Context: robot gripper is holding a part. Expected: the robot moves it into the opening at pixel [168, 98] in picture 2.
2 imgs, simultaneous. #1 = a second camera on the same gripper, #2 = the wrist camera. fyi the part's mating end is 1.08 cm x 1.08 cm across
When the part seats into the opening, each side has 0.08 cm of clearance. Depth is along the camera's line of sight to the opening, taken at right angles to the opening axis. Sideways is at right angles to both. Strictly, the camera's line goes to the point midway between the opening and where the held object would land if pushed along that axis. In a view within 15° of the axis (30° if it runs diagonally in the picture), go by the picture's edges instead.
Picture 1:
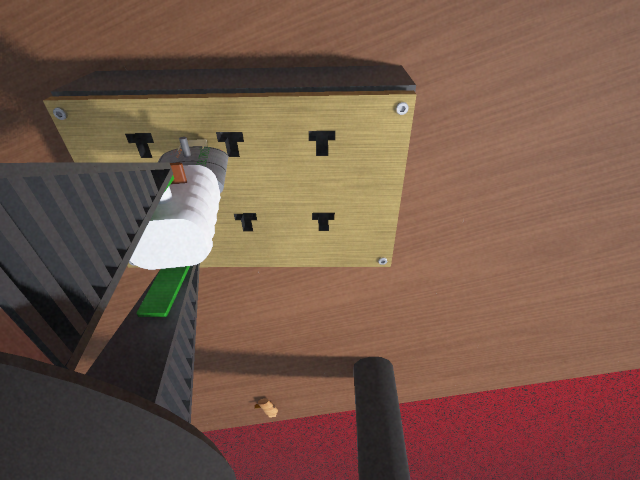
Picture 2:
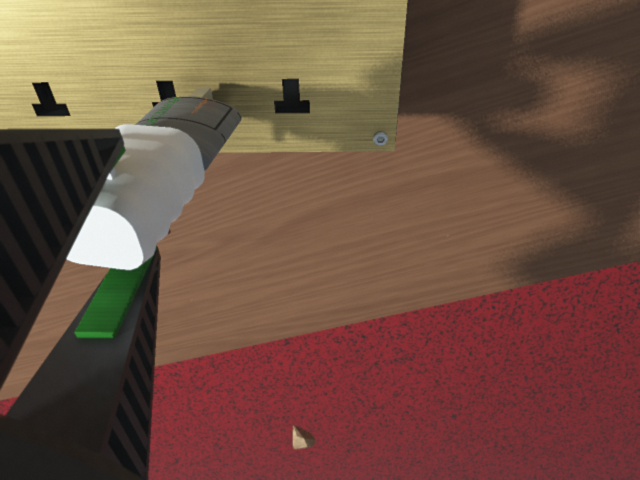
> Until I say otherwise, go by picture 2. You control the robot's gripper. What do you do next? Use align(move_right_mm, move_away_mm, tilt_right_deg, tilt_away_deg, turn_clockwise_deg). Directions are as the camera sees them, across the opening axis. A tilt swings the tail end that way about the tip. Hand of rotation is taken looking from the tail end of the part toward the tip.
align(-11.2, 9.7, 7, -7, -1)
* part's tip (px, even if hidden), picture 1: (197,150)
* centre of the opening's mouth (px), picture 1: (231,144)
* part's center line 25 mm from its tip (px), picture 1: (188,175)
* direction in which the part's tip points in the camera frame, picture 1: [-0.15, -0.60, 0.78]
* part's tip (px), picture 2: (207,102)
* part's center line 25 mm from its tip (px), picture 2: (176,138)
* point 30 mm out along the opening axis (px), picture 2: (139,139)
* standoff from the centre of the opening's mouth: 5 mm
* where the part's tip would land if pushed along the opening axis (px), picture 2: (211,96)
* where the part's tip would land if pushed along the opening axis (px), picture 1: (200,146)
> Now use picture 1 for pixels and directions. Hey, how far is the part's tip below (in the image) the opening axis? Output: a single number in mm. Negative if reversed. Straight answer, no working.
1
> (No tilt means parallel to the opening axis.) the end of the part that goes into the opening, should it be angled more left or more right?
right
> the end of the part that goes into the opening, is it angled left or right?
left
